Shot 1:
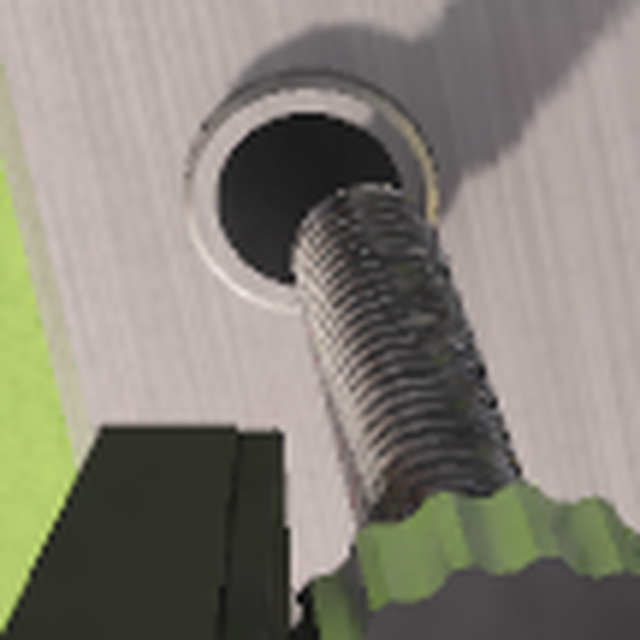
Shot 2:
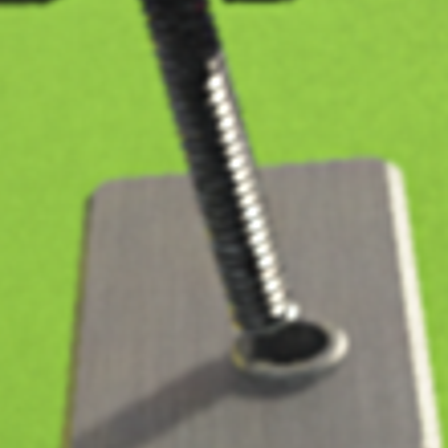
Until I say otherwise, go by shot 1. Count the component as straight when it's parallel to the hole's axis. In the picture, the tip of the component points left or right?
left
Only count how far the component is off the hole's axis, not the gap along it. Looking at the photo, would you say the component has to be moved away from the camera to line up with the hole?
No
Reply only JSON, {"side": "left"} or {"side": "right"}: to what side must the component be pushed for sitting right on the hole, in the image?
{"side": "left"}
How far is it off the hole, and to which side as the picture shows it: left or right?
2.4 mm to the right
